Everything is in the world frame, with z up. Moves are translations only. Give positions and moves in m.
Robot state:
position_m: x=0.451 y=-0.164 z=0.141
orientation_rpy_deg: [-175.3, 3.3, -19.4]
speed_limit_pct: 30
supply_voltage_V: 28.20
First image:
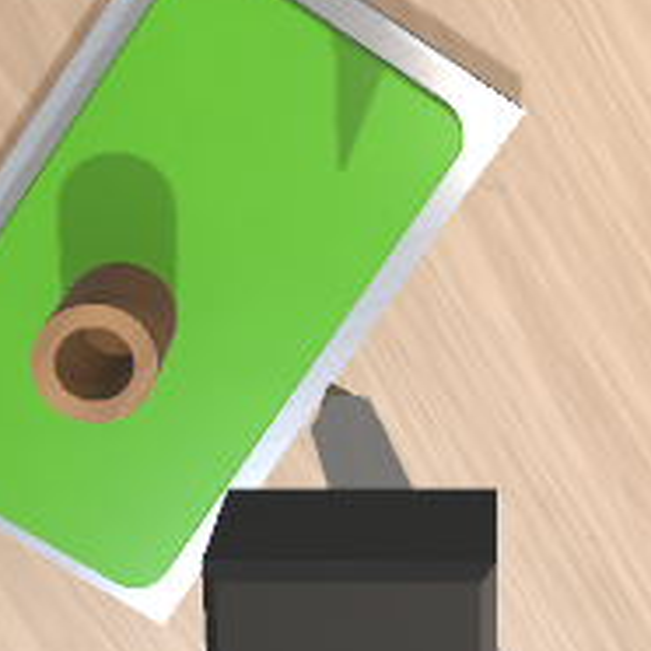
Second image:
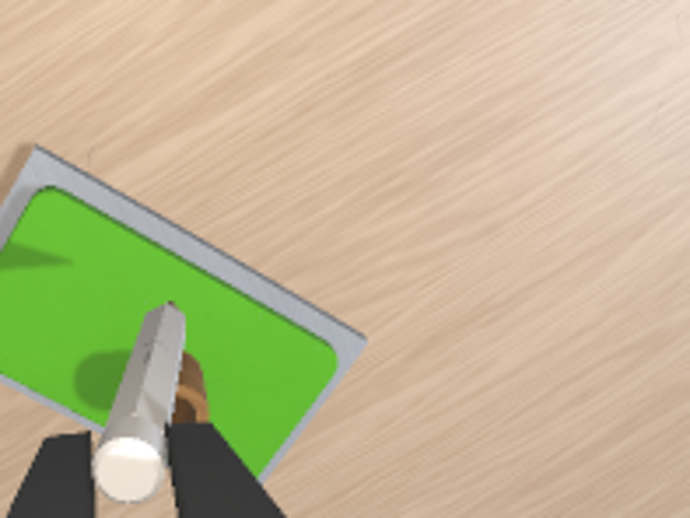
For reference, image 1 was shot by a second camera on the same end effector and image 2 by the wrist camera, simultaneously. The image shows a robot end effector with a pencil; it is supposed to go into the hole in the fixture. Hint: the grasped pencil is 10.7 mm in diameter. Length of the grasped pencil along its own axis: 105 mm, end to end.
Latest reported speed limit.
30%

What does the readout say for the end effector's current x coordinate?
0.451 m

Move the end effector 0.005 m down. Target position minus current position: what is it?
x=0.000 y=0.000 z=-0.005
